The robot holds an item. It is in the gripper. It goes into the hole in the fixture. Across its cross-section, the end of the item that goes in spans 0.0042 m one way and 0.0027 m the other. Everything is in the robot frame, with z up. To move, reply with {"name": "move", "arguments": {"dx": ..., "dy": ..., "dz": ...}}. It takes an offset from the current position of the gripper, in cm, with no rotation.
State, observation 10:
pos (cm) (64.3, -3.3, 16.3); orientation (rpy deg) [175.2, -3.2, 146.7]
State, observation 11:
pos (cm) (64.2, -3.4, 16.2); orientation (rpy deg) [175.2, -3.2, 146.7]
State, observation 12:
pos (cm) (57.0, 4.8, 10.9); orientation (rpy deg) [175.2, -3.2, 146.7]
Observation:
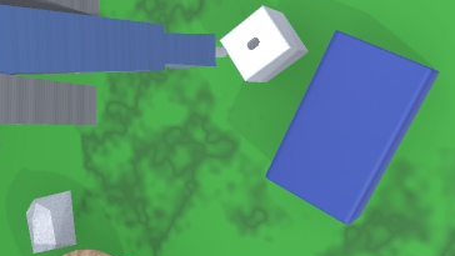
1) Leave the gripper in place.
{"name": "move", "arguments": {"dx": 0.0, "dy": 0.0, "dz": 0.0}}

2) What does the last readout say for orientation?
[175.2, -3.2, 146.7]

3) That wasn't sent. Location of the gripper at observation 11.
(64.2, -3.4, 16.2)
